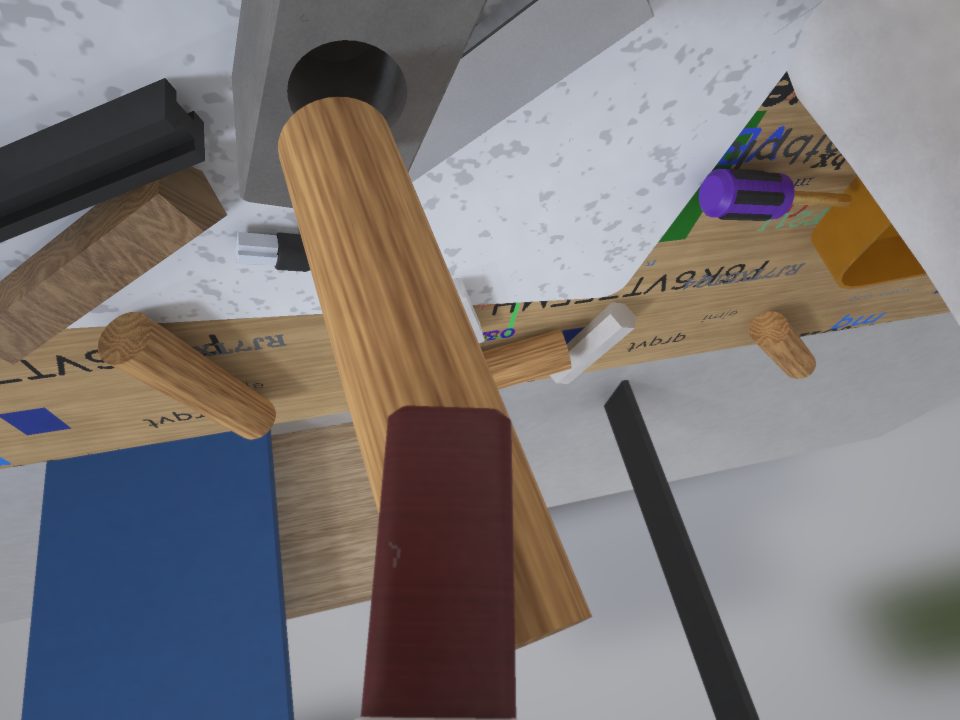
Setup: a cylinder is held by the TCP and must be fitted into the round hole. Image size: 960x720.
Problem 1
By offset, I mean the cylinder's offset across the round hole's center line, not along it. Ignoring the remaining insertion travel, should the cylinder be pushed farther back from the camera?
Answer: No.
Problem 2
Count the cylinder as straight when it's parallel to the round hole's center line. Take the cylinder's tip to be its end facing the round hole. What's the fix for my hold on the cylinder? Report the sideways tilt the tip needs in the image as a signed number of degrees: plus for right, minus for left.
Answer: 6°
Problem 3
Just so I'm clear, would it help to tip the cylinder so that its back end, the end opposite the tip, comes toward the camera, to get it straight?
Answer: No
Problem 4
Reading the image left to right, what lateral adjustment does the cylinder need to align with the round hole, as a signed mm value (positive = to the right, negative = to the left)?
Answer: +5.0 mm
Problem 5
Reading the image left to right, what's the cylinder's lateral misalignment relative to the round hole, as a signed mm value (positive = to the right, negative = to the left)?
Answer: -5.0 mm
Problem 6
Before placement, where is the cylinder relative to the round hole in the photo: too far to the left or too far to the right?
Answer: It's too far to the left.
